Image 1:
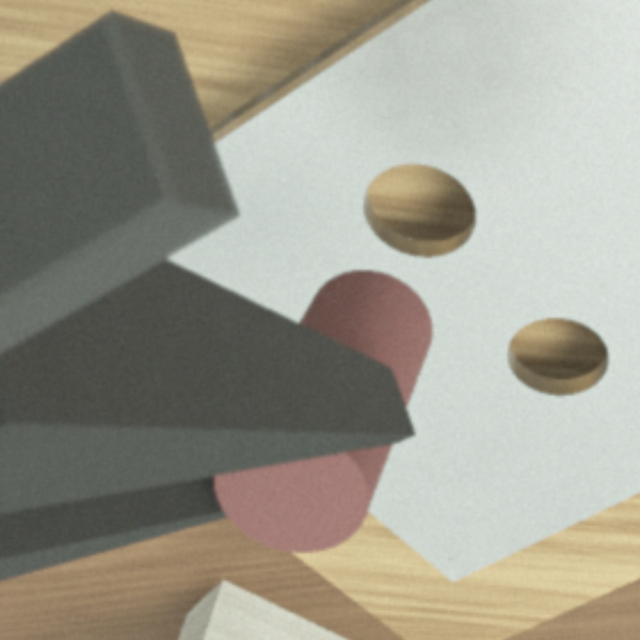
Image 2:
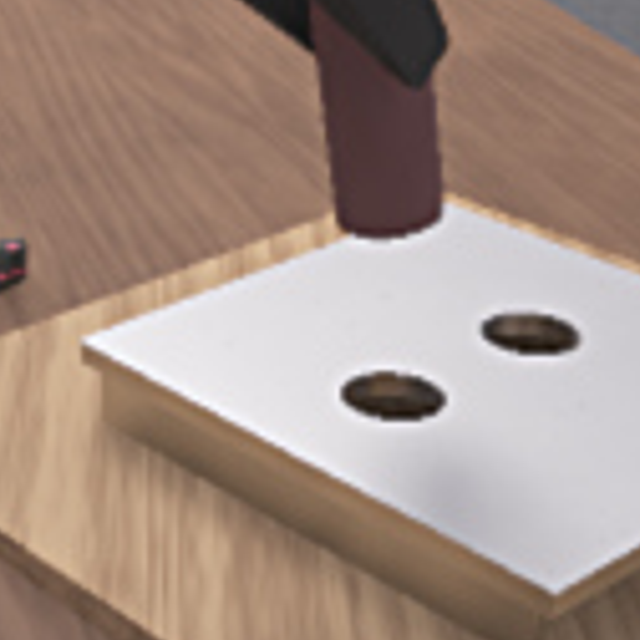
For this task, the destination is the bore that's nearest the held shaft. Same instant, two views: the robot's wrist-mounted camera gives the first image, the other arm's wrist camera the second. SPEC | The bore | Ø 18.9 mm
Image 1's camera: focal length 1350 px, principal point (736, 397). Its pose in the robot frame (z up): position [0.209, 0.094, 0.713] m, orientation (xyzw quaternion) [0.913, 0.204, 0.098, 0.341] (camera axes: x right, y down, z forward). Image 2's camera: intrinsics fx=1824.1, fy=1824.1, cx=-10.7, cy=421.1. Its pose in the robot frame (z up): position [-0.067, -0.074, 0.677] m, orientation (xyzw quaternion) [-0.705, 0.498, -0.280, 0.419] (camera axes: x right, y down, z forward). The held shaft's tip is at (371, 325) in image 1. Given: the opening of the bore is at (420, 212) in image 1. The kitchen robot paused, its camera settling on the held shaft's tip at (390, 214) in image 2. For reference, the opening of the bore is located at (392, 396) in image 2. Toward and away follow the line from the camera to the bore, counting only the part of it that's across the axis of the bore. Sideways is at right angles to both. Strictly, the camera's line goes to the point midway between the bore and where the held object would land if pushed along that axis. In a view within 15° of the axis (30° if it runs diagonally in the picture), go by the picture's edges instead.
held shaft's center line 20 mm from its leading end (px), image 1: (338, 394)
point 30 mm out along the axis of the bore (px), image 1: (393, 322)
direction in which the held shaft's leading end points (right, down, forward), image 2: [0.21, 0.83, 0.52]
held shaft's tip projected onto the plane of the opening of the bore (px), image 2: (372, 402)
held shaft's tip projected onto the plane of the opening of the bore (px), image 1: (406, 191)
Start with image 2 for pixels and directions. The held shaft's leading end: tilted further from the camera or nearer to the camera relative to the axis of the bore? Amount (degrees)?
5° further
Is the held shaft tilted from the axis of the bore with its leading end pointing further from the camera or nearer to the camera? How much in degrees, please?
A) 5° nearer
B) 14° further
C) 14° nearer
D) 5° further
D
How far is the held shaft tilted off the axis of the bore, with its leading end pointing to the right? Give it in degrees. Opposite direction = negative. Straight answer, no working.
10
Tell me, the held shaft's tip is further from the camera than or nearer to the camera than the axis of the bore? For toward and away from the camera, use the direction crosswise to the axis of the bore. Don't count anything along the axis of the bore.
nearer
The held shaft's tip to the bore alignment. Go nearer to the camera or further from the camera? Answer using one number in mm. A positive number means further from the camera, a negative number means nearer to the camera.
3
